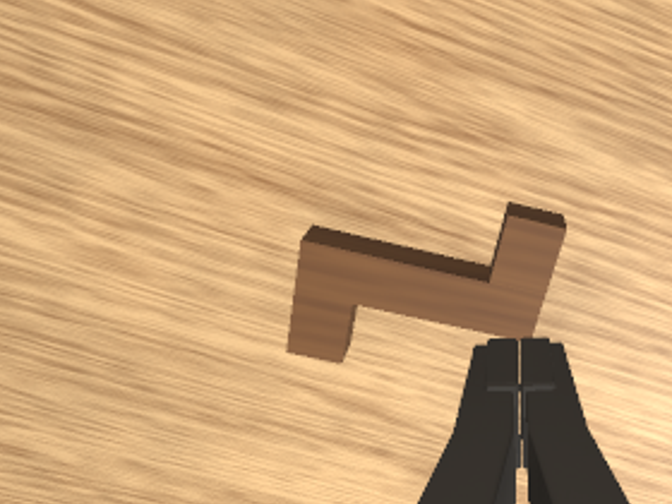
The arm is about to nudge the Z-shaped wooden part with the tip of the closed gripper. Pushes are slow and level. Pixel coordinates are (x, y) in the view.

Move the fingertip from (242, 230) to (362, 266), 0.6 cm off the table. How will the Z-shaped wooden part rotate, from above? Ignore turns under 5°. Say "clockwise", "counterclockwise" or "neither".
neither
